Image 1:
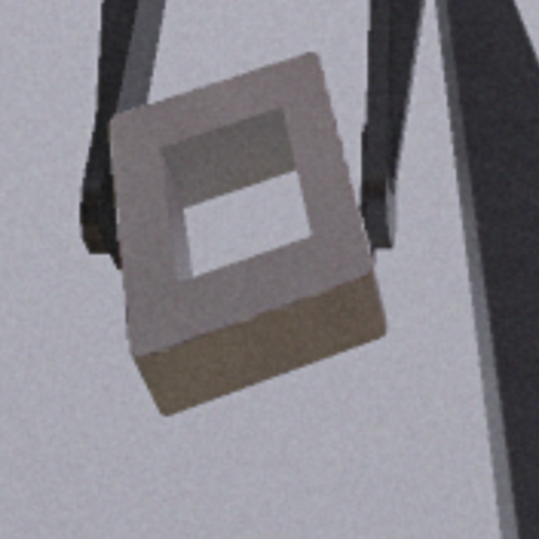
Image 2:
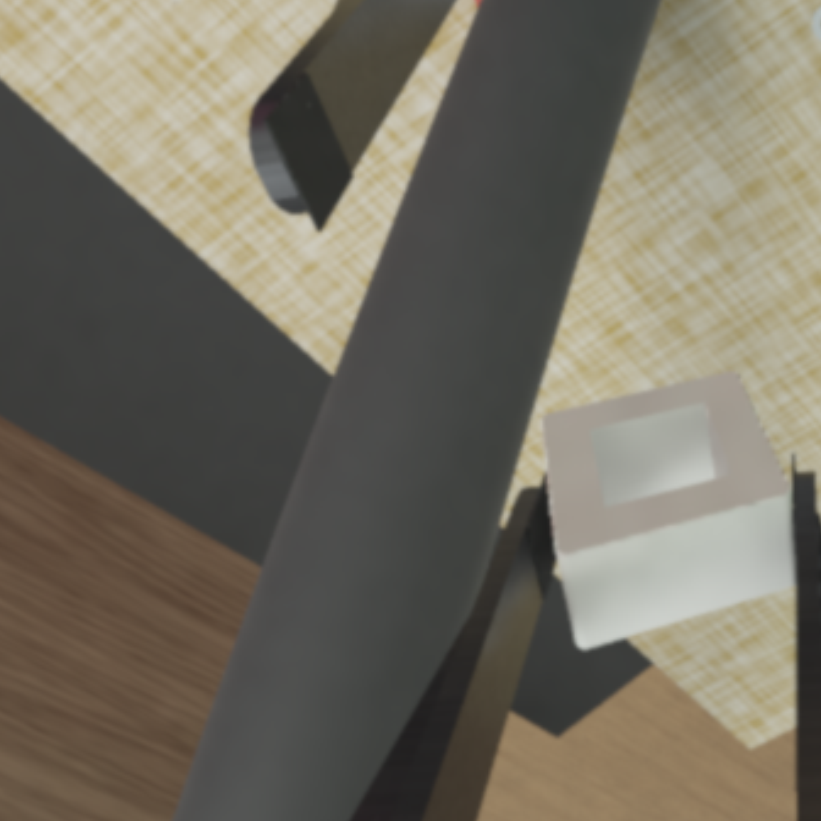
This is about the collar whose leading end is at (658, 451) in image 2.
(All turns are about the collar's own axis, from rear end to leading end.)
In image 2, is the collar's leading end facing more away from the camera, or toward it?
toward
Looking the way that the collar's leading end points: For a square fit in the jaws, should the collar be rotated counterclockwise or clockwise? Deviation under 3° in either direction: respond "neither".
counterclockwise
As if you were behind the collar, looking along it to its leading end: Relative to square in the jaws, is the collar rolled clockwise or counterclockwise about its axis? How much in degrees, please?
17° clockwise
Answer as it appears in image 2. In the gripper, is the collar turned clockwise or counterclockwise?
counterclockwise
